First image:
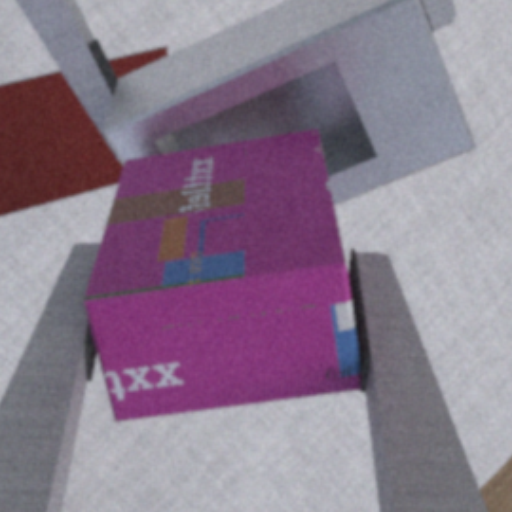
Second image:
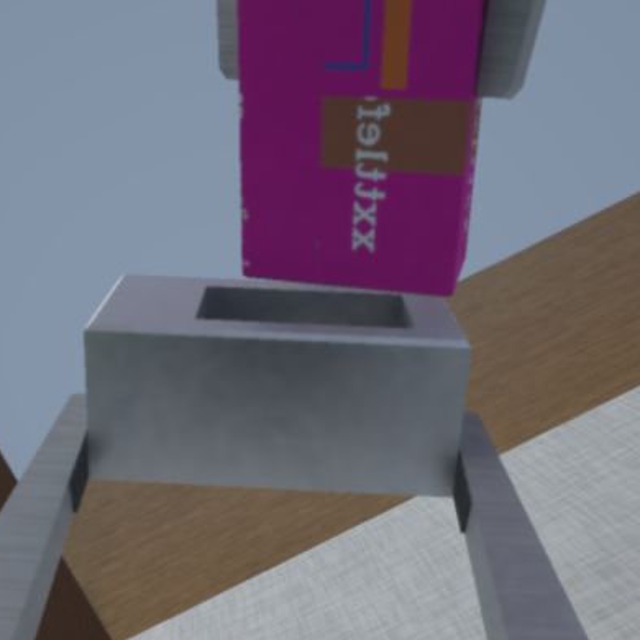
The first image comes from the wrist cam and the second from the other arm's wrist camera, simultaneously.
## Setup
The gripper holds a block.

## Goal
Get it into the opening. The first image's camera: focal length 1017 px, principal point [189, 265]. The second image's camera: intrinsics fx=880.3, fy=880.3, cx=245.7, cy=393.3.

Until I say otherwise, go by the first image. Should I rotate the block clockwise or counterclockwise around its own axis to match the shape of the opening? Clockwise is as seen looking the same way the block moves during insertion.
counterclockwise

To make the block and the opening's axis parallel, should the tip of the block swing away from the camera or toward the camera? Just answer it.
toward

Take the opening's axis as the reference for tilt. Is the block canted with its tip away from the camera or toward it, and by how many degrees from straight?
Tip away from the camera, 5.3°

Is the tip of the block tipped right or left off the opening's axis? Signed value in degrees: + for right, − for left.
-0.2

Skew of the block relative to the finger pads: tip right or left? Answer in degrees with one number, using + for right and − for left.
-0.3

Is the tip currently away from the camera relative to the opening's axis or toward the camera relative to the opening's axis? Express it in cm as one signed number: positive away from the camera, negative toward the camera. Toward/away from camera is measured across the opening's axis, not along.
+0.64

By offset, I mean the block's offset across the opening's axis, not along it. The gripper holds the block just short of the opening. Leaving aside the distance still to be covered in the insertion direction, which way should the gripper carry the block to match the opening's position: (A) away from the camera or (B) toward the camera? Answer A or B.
B

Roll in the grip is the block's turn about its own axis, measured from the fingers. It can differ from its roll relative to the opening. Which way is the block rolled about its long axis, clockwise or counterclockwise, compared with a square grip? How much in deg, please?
counterclockwise, 11.5°
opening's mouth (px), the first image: [266, 148]
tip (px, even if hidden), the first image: [229, 193]
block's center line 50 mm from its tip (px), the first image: [226, 318]
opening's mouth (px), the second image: [304, 306]
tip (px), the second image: [356, 269]
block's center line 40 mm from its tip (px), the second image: [366, 33]
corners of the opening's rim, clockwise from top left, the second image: [206, 285], [401, 294], [415, 329], [194, 319]
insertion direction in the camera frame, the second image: [-0.03, 0.93, 0.38]
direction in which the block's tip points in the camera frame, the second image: [0.01, 0.89, 0.45]
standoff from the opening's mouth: 0.65 cm
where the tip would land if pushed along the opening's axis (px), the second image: [353, 304]
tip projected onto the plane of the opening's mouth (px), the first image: [230, 178]
